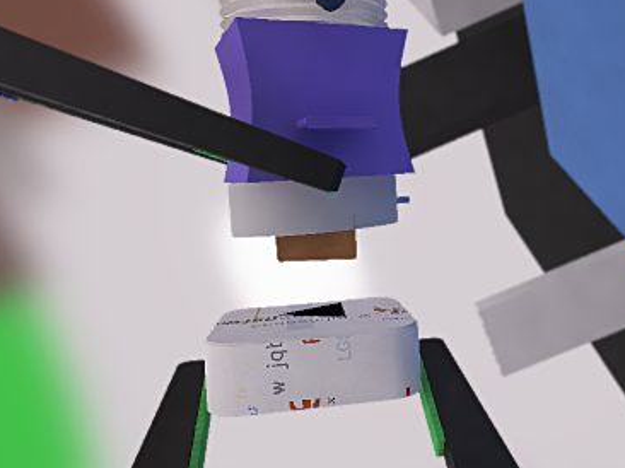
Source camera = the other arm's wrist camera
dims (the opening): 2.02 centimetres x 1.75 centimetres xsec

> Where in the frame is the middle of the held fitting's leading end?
(321,257)
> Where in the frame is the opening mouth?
(321,311)
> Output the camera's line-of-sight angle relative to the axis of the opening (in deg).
79°
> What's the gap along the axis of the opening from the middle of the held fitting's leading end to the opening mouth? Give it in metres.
0.0181 m
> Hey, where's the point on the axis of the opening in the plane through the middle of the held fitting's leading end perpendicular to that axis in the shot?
(317,244)
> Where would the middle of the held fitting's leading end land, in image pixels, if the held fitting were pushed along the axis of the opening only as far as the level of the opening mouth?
(326,344)
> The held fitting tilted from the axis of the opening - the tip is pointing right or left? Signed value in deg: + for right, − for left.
0
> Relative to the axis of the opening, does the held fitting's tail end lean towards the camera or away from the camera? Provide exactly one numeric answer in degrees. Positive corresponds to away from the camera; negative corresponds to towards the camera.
-3
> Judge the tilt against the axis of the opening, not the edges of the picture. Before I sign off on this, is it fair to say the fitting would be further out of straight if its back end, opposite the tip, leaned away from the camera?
No
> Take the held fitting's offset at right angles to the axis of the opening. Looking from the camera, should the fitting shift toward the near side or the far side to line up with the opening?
Far side
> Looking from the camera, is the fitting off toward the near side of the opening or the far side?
Near side
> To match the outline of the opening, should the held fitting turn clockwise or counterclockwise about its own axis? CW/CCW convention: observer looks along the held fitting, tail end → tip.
Clockwise
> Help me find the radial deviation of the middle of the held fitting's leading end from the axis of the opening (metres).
0.0347 m
